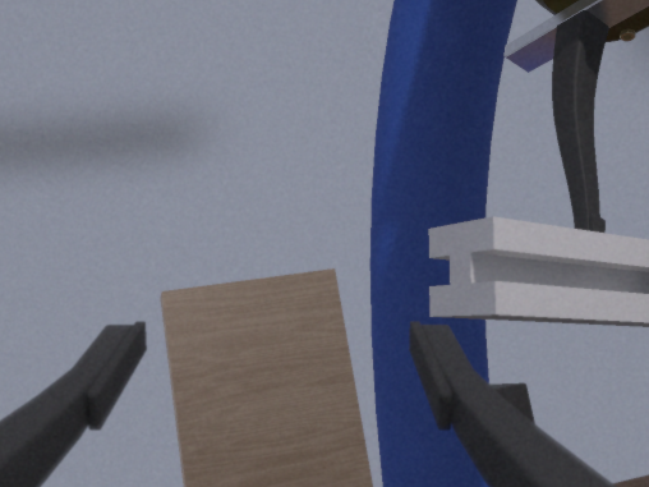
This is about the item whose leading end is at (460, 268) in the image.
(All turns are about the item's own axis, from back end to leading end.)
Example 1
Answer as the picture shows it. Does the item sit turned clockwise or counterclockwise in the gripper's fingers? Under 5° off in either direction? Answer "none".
Clockwise
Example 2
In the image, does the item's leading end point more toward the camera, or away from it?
Toward
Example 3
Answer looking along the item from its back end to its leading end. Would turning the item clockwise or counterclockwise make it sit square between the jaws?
Clockwise
